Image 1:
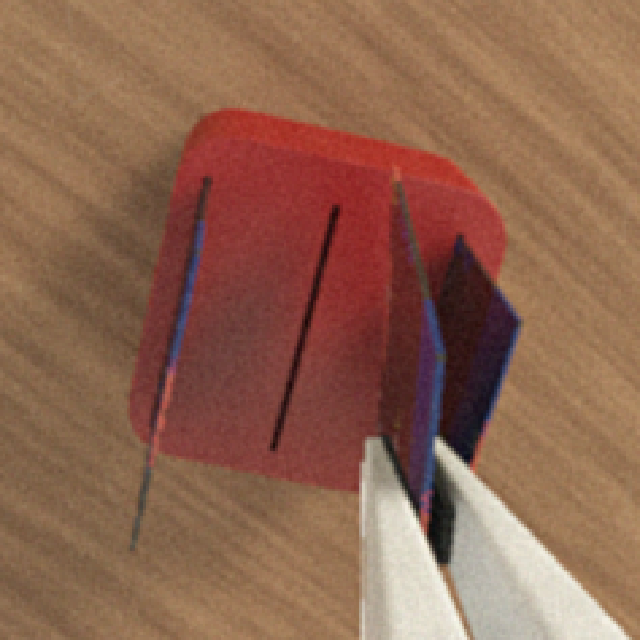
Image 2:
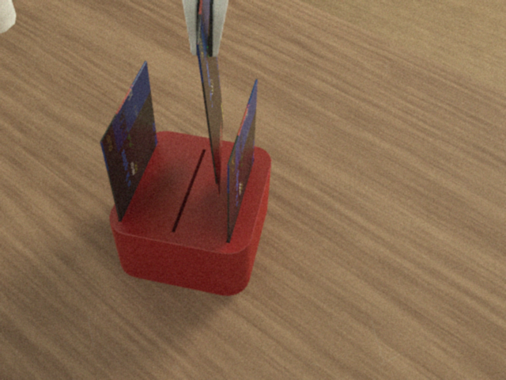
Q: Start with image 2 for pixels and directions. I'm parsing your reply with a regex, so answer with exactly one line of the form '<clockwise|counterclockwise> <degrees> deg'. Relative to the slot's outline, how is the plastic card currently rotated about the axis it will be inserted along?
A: counterclockwise 12.0 deg
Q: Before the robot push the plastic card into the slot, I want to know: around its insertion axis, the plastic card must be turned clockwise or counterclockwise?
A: Clockwise
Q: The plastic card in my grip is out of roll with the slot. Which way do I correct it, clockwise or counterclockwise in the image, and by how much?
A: Clockwise, by 12.0°.
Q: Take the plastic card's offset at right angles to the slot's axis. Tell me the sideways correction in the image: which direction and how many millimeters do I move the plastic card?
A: Left, 15.8 mm
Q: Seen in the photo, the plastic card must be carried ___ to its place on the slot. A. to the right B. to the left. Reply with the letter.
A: B
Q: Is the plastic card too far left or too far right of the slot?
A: right
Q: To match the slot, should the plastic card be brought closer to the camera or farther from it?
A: Closer
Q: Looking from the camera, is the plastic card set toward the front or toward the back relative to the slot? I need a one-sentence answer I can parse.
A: It is set toward the back.
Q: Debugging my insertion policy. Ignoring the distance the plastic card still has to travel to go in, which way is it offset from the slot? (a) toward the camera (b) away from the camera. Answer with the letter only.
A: b
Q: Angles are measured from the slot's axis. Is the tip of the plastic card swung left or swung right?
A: It's swung right.
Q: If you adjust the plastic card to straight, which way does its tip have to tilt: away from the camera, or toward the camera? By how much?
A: Toward the camera, 2.2 degrees
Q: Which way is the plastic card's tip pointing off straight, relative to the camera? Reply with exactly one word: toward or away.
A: away
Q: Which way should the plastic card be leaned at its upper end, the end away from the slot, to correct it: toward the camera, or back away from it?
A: Back away from it
